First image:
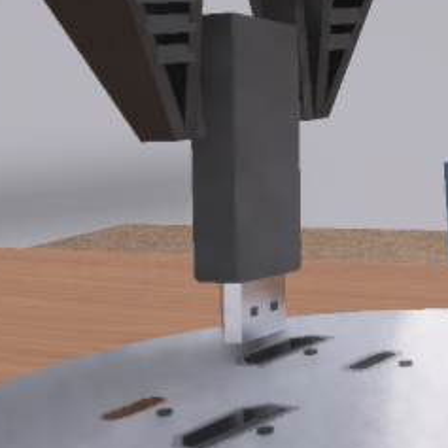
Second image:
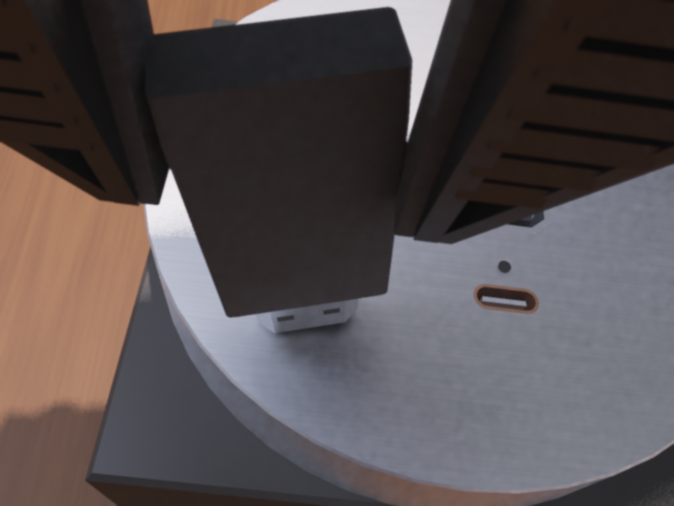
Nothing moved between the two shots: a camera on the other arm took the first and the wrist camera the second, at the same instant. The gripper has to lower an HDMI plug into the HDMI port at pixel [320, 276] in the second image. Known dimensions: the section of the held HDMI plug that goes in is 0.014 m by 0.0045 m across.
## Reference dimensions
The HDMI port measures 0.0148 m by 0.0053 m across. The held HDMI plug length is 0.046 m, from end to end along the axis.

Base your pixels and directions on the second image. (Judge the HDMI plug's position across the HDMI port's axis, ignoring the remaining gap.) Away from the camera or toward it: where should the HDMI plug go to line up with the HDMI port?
Away from it

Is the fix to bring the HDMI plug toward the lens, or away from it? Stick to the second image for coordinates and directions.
Away from the lens, 7 mm.

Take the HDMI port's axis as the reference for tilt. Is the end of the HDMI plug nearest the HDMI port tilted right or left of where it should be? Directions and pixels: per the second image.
right

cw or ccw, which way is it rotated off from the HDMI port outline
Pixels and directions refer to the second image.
ccw

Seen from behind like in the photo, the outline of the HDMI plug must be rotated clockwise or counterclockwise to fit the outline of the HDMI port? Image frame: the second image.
clockwise

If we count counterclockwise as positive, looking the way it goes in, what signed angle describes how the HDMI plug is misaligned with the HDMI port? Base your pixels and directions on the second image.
14°

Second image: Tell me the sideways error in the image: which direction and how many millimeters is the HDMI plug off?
Left, 1 mm

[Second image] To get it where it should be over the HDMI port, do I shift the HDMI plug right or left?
right
